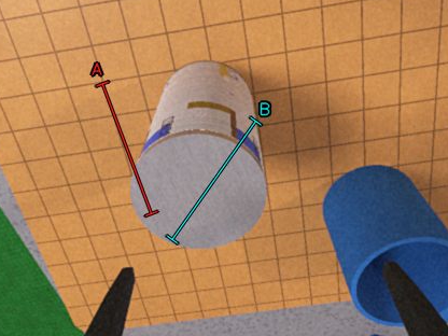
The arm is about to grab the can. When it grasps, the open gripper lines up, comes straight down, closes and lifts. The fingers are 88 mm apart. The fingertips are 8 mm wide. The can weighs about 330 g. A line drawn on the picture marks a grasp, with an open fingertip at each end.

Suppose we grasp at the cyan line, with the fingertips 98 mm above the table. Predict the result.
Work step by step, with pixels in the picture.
Open fingertips: [172, 239] and [255, 121]
Way in: clear.
The fingers overlap it by 24 mm from their tips.
Width at the pads: 65 mm
Once gripped, the pads press on it about 10° from head-on.
Weight: about 330 g
Center of mass: [203, 140], 9 mm horizontally from the middle of where it's gripped
The pads can hold that.
Answer: It's held firmly, and lifts cleanly.
